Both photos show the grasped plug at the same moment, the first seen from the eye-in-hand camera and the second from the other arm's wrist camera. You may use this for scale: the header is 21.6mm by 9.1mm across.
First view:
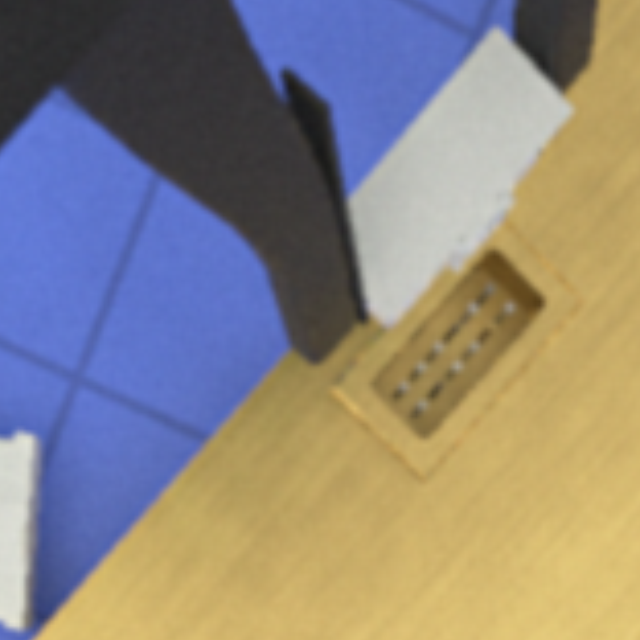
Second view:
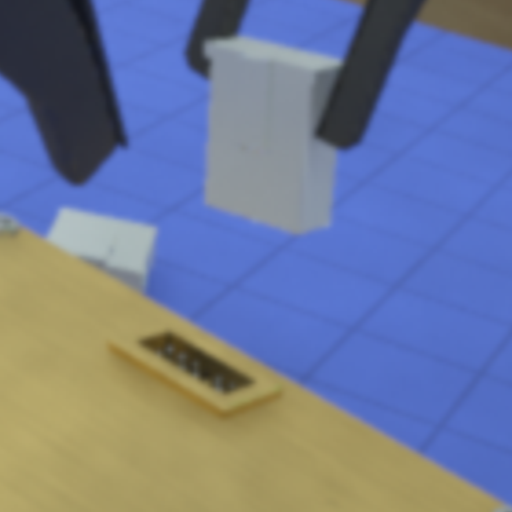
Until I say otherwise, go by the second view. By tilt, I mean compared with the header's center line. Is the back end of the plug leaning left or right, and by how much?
Left, 7°

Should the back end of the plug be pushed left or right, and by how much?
Right, 7°

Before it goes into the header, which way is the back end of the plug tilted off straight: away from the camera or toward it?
The back end is tilted 4° away from the camera.

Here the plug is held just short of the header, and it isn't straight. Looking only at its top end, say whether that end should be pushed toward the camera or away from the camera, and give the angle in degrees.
Toward the camera, 4°

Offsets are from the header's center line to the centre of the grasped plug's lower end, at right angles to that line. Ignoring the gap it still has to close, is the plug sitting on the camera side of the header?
No

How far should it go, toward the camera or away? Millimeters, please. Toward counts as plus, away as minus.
+7.1 mm

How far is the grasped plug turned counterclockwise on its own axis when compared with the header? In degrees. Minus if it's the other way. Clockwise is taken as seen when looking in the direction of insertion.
0
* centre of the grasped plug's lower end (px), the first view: (429, 217)
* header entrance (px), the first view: (458, 344)
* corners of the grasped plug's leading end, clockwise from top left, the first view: (471, 98), (533, 164), (388, 331), (325, 268)
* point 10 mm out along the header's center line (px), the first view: (471, 328)
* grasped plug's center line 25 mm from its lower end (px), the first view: (441, 177)
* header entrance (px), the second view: (196, 361)
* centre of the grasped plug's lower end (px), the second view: (266, 215)
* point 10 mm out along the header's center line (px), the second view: (205, 307)
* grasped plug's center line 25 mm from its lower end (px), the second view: (278, 53)
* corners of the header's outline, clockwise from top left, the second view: (133, 341), (169, 330), (259, 382), (223, 395)
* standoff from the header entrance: 24.8 mm
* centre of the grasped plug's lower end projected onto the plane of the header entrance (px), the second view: (239, 351)
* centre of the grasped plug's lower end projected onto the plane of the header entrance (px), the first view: (402, 272)

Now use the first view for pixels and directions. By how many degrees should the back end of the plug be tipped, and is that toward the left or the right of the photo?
5°, toward the right.
